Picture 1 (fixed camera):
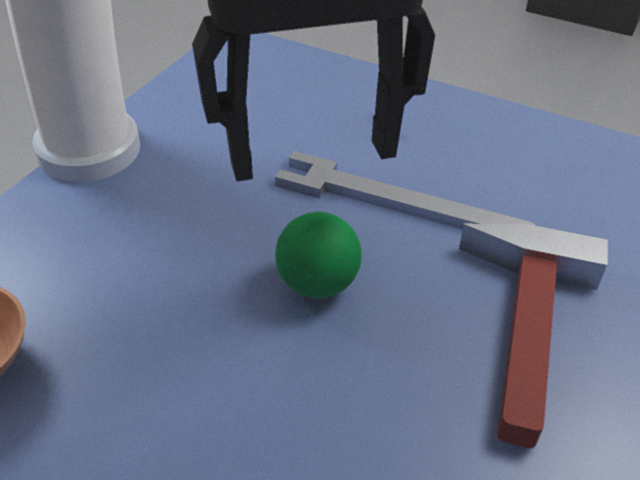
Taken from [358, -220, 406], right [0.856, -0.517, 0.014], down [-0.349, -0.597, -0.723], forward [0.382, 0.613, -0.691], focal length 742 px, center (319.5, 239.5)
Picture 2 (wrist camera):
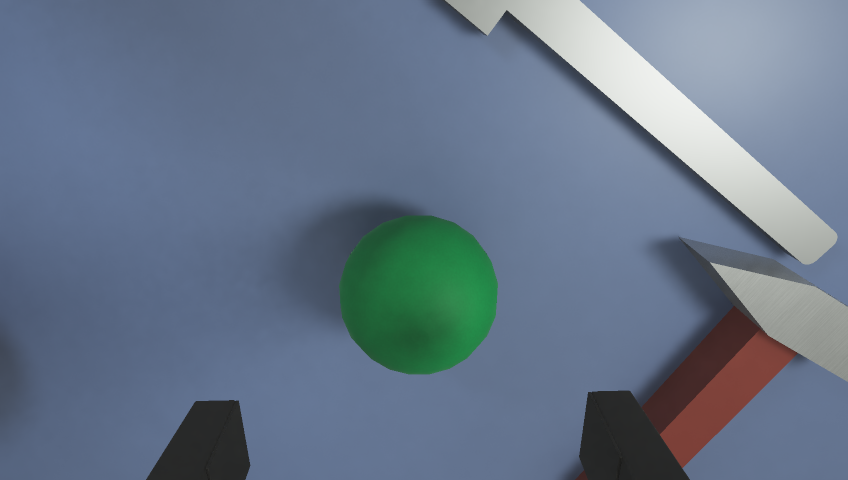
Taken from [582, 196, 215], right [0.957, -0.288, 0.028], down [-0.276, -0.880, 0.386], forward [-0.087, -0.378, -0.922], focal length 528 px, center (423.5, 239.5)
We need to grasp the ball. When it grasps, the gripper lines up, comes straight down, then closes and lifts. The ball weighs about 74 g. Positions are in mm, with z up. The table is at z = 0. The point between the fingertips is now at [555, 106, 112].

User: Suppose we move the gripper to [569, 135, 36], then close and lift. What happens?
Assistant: A finger catches its edge, and pushes it aside.

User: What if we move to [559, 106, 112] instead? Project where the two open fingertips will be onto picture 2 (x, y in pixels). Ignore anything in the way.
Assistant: [259, 429] and [598, 421]
